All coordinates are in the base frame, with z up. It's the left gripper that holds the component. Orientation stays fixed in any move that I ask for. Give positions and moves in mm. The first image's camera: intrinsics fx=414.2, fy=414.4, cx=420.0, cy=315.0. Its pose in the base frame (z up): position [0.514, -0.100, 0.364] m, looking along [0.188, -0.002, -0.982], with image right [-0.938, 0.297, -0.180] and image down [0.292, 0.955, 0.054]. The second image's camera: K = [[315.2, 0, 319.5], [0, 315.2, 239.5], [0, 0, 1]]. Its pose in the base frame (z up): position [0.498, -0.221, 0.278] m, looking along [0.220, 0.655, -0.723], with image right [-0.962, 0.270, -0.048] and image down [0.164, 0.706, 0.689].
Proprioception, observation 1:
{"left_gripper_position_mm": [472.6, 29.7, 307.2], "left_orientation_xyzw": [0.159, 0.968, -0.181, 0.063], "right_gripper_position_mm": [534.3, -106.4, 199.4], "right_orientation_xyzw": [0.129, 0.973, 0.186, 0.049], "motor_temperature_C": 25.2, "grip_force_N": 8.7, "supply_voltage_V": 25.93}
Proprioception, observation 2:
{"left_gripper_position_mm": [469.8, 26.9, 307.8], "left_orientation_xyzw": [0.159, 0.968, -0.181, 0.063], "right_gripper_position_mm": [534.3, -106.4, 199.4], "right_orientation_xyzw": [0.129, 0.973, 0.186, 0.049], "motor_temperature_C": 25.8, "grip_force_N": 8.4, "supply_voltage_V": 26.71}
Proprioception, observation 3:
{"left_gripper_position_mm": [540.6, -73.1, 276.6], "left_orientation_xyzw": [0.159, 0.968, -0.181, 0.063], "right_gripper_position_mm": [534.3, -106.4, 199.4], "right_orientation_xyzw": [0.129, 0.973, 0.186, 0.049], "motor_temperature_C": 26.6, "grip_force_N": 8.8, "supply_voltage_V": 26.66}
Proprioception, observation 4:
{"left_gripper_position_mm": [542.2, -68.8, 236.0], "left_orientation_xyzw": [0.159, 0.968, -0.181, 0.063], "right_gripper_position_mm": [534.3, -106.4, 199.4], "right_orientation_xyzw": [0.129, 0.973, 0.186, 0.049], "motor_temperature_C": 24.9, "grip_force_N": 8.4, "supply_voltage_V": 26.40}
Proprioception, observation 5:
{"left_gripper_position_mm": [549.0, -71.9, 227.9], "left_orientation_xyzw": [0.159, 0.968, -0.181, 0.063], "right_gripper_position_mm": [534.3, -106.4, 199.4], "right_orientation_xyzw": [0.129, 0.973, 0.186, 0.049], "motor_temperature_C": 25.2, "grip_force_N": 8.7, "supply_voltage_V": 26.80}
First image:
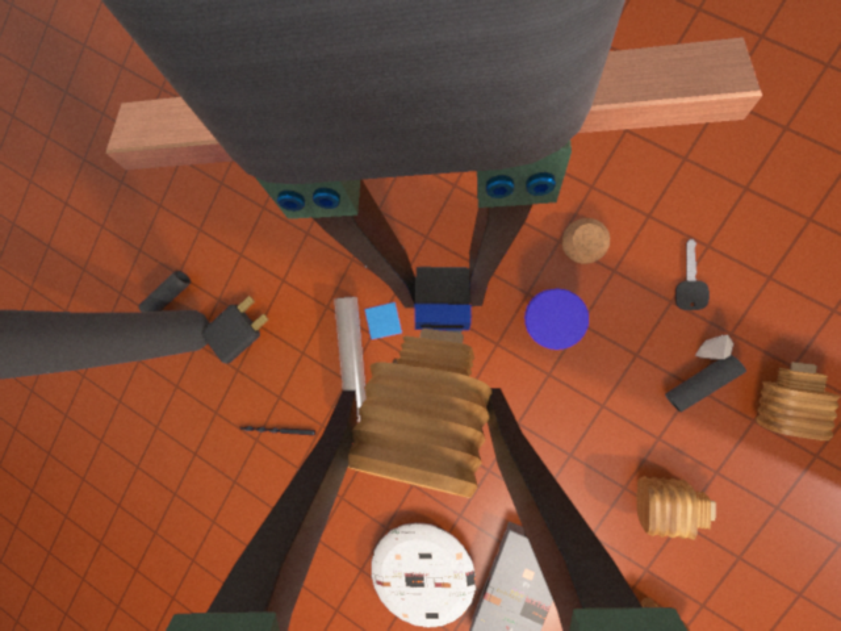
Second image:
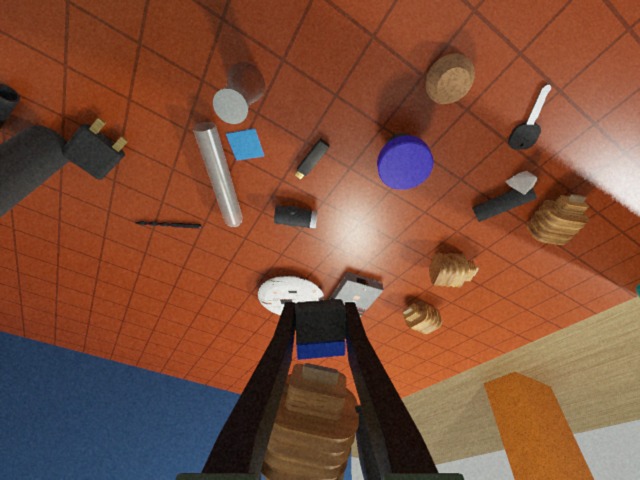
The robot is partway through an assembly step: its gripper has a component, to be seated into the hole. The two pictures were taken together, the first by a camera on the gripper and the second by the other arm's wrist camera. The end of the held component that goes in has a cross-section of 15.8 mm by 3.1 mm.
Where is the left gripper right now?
[549.0, -71.9, 227.9]
